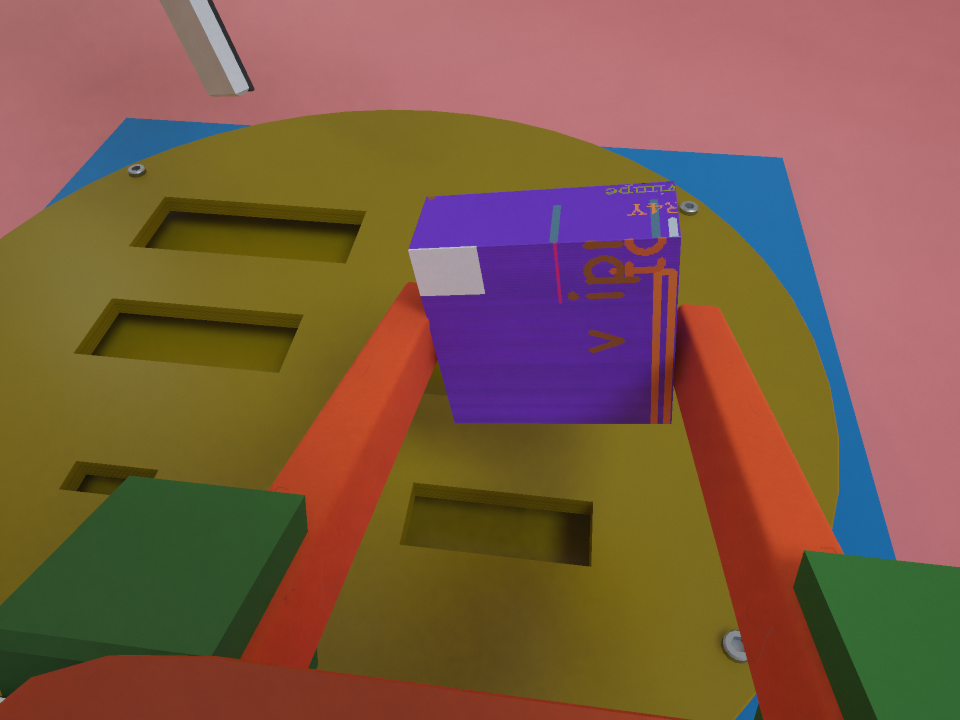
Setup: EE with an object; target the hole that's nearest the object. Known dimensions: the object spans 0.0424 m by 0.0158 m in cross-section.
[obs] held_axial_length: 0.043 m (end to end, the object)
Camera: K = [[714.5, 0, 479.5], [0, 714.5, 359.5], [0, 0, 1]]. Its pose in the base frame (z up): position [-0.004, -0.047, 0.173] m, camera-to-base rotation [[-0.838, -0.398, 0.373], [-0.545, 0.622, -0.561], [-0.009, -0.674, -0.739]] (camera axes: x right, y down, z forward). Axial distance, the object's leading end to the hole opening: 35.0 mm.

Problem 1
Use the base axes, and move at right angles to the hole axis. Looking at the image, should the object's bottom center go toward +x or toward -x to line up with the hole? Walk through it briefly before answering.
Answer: Move to the right ≈ -11.8 mm, along [-0.89, -0.45, 0.00]
Move away from the viewer ≈ -10.7 mm, along [0.45, -0.89, 0.00]
x: -11.8 × -0.89 + -10.7 × 0.45 = 5.7 mm
Answer: +x
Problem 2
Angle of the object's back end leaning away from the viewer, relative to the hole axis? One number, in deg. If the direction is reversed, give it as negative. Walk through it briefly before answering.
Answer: If it were straight, the object would be seen about 40° from end-on
It's seen about 43° from end-on
Its back end leans 43 - 40 = 3° away from the viewer, so its bottom points toward the viewer
Answer: +3
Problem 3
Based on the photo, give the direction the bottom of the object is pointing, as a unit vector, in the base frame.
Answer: [-0.15, -0.03, -0.99]
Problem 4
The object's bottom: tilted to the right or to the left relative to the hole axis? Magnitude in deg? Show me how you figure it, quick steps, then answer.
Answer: Bottom at (562, 394)
30 mm back along its center line: (549, 278)
If it were straight, that would be at (575, 284)
The difference has a component of 25.6 px to the left
At about 5.77 px/mm, that's 25.6 / 5.77 = 4.4 mm
Its back end leans asin(4.4 / 30) = 8° that way, so its bottom points to the right
Answer: 8 degrees right
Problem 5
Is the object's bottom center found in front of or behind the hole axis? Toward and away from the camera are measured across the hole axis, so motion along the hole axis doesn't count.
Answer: Behind
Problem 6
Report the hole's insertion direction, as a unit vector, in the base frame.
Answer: [0.00, 0.00, -1.00]
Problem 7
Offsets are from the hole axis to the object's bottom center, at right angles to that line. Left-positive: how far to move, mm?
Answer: 11.8 mm
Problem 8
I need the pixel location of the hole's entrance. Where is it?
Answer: (498, 522)
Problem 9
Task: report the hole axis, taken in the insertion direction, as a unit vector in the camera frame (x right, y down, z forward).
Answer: [0.01, 0.67, 0.74]
